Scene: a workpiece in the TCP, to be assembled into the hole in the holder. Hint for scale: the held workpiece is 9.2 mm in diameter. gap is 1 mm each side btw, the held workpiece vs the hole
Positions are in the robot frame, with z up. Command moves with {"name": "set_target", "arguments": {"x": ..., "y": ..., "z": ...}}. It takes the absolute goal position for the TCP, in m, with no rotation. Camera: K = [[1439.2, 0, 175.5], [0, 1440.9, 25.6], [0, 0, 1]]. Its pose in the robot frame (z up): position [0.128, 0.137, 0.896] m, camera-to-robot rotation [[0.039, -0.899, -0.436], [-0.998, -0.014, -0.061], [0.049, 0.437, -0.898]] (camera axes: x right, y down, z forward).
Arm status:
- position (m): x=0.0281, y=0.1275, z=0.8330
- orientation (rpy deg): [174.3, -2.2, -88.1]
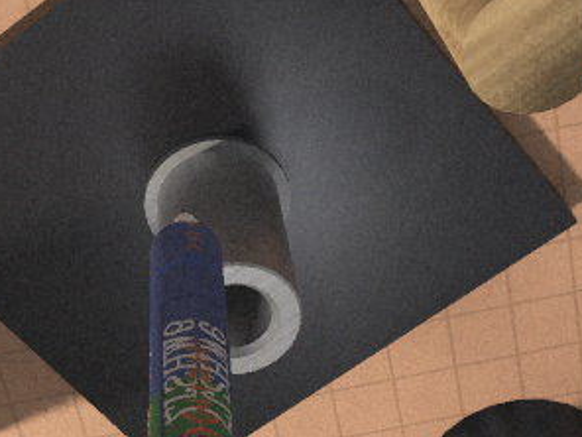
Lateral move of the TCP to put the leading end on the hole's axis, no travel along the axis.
{"name": "set_target", "arguments": {"x": 0.0085, "y": 0.1195, "z": 0.8330}}
